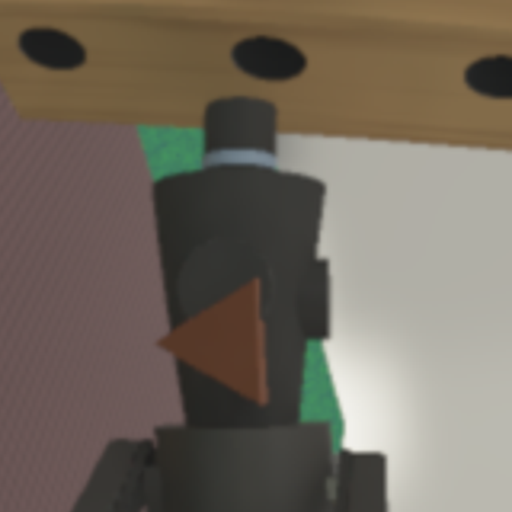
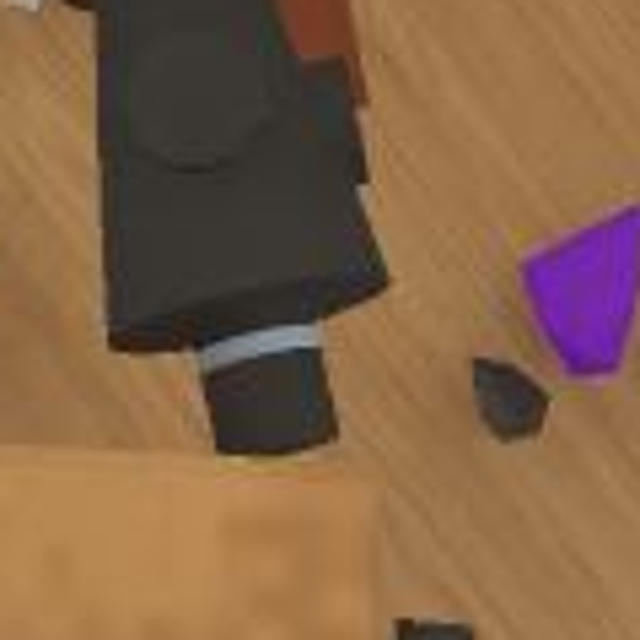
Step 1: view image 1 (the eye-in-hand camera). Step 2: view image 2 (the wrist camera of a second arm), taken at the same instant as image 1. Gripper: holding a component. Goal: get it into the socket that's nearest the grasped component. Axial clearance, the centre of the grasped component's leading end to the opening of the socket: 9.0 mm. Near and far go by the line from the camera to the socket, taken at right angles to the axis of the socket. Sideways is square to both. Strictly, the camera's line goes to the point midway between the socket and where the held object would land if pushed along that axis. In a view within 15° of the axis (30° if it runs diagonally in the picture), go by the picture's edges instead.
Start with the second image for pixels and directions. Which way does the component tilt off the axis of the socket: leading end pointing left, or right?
right

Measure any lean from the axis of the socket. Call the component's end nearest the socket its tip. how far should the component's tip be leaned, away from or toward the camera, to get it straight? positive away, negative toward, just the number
-4.0°

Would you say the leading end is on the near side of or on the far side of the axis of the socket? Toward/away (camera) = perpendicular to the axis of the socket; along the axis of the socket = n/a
far side

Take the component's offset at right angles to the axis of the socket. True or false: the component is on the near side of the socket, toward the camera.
False

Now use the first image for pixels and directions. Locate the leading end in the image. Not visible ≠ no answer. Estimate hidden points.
[241, 107]

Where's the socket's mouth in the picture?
[268, 59]

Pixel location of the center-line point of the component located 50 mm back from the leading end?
[243, 444]

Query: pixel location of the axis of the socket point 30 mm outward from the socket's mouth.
[238, 234]

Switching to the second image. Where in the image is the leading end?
[281, 452]

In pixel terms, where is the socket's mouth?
[273, 551]

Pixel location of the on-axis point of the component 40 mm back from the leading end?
[193, 28]

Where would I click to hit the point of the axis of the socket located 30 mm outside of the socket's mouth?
[293, 214]

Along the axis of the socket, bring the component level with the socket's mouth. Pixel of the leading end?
[276, 554]

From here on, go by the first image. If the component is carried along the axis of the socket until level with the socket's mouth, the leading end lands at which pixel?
[250, 58]
